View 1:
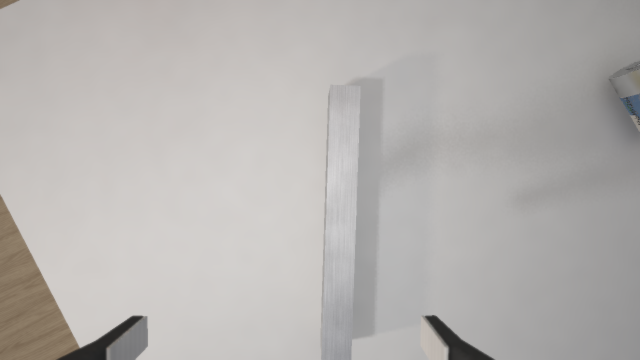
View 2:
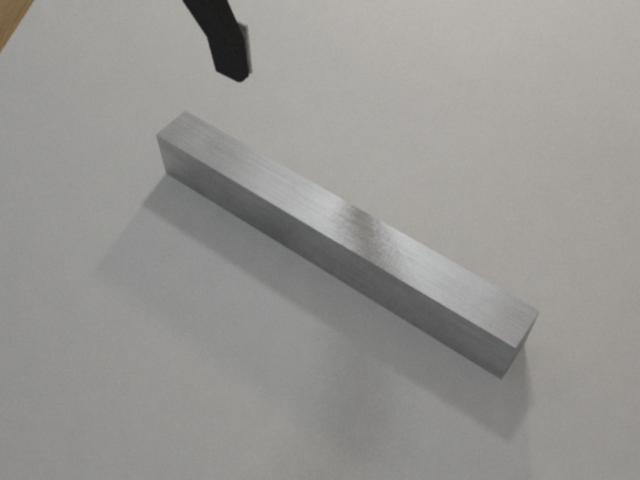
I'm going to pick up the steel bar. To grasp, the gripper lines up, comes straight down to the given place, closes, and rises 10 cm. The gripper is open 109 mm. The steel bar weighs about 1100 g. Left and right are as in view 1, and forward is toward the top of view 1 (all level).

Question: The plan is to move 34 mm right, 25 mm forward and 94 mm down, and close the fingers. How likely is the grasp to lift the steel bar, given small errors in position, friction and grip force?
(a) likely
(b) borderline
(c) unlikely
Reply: b

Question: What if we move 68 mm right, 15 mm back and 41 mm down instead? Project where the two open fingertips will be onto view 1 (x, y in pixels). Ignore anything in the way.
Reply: (317, 313) and (511, 313)

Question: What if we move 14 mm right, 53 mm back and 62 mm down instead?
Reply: (229, 359) and (403, 358)

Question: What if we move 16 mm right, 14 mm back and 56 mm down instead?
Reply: (230, 301) and (411, 301)

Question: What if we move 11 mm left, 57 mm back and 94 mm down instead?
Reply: (208, 335) and (356, 335)

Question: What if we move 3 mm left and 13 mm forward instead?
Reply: (138, 297) and (412, 297)
